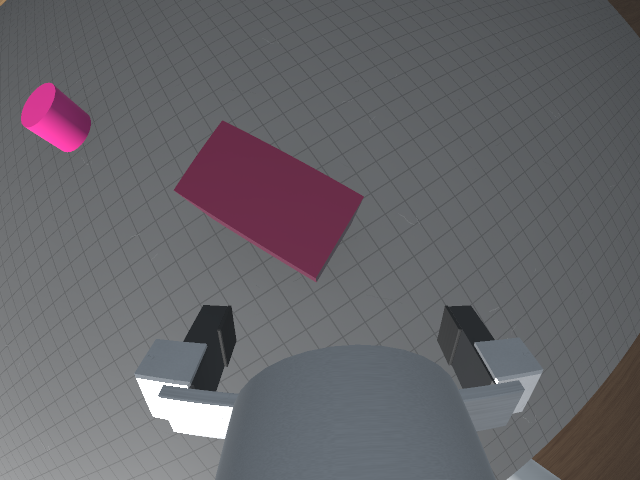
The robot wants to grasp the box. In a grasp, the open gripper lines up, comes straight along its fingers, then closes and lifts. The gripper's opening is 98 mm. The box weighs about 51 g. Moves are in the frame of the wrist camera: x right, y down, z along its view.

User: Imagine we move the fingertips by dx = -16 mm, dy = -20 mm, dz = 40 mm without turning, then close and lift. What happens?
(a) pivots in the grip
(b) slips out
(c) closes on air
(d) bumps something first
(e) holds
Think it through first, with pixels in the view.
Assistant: Open fingertips: [223, 272] and [391, 274]
Their height above the table: 12 mm
Way in: clear.
The fingers overlap it by 25 mm from their tips.
They meet a corner or a slope.
That's too steep for friction to hold.
Answer: b

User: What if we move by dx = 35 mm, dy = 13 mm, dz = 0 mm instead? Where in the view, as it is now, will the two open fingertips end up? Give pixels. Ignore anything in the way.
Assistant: [309, 352] and [499, 343]

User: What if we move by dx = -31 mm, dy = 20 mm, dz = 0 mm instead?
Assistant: [177, 357] and [376, 365]
